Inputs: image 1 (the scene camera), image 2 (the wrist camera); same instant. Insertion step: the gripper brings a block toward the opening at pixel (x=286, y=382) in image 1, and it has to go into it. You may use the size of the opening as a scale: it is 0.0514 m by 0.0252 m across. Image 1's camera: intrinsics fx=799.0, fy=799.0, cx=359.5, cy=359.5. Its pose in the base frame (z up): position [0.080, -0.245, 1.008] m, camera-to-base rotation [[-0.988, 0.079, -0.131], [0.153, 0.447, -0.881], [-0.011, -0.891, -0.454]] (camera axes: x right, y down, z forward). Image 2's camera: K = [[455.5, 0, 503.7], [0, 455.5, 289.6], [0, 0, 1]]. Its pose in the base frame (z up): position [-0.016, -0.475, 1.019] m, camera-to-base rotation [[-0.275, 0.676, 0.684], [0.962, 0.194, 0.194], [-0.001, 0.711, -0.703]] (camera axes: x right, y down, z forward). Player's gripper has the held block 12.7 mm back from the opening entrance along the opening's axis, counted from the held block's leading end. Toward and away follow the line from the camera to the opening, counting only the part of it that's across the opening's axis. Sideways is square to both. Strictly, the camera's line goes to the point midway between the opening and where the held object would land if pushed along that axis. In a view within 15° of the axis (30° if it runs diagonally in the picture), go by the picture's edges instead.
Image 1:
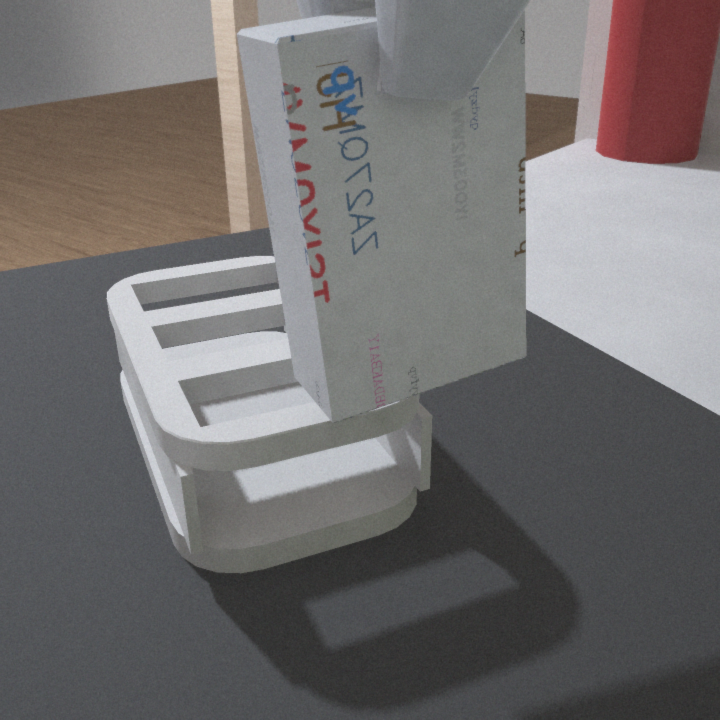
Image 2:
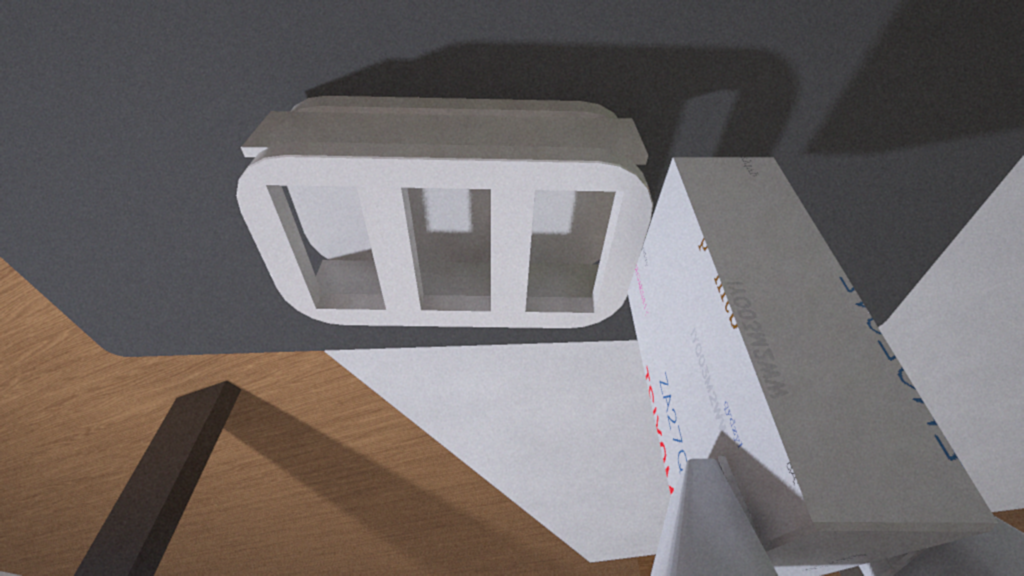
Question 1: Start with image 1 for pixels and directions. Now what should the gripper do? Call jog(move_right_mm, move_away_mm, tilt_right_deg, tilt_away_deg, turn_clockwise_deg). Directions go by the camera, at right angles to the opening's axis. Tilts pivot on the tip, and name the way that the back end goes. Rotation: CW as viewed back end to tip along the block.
jog(-30.4, 18.6, 5, 2, 1)
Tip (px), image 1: (409, 369)
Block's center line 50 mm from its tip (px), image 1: (391, 157)
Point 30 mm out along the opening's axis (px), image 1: (279, 274)
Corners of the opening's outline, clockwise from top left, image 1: (177, 380), (357, 344), (396, 383), (200, 427)
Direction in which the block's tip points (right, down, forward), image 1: [0.10, 0.87, 0.49]
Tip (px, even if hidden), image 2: (688, 232)
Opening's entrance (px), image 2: (568, 259)
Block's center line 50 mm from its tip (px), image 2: (750, 406)
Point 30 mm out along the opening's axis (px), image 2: (579, 331)
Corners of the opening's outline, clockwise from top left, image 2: (534, 189), (624, 191), (594, 313), (525, 312)
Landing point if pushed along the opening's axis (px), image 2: (676, 205)
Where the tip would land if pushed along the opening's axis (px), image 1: (408, 416)
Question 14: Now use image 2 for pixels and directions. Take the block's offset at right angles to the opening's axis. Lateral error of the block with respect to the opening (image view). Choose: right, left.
Right
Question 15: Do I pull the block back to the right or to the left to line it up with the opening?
left
